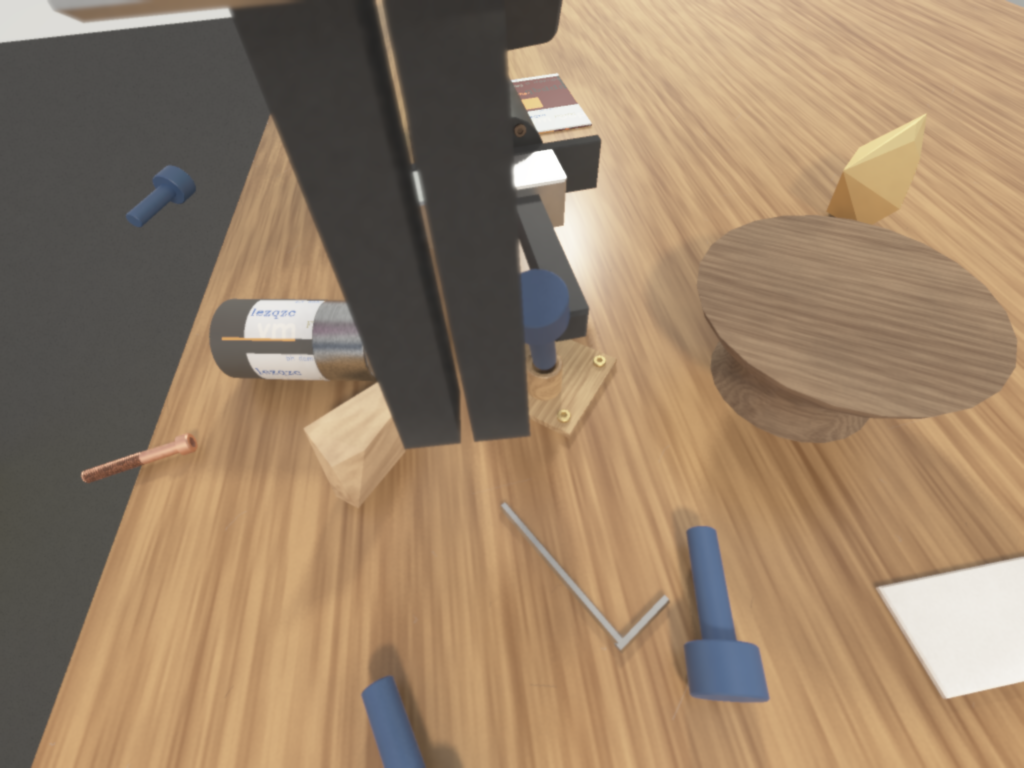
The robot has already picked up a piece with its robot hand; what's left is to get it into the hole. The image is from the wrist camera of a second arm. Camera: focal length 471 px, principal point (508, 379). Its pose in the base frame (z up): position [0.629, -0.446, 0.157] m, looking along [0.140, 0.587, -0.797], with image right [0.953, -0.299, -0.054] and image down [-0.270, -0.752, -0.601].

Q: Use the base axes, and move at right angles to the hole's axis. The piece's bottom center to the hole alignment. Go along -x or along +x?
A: +x
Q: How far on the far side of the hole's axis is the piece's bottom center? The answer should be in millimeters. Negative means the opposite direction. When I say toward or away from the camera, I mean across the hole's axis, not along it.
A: -3.2
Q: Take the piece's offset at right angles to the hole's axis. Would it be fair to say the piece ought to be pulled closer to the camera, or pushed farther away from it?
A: pushed
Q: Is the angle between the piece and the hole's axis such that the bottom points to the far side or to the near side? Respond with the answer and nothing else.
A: Far side
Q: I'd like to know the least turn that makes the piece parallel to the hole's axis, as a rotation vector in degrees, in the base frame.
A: [-14, 9, 0]
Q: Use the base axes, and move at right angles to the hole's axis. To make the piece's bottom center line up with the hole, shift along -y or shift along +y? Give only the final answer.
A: +y
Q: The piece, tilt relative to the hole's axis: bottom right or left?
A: Right
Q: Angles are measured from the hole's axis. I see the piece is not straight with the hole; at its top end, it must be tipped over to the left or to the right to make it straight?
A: It must be tipped to the right.
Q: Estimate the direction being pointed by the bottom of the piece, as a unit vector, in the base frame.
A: [0.16, 0.23, -0.96]
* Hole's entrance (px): (544, 363)
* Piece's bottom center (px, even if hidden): (544, 358)
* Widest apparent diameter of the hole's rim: 25 px
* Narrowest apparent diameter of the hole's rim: 19 px
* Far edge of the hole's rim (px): (544, 353)
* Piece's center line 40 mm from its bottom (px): (535, 303)
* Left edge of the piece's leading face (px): (533, 359)
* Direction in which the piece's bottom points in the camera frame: [0.13, 0.36, 0.92]
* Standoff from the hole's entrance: 6.2 mm
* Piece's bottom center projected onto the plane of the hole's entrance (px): (544, 369)
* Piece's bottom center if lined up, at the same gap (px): (544, 352)
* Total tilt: 17 degrees
